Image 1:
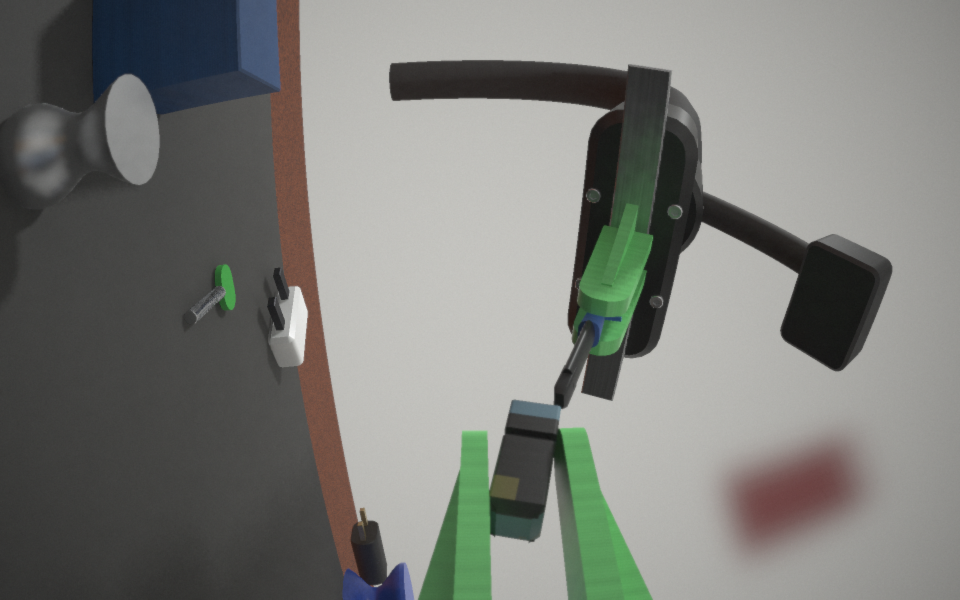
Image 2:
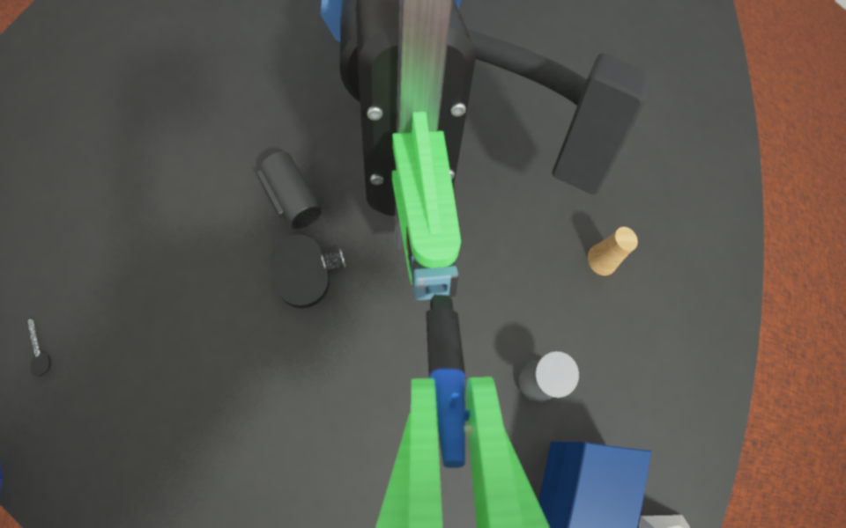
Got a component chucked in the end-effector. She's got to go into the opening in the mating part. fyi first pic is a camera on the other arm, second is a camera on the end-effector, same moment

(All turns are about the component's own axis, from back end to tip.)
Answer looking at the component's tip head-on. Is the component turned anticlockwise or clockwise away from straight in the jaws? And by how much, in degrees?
Anticlockwise, 6 deg
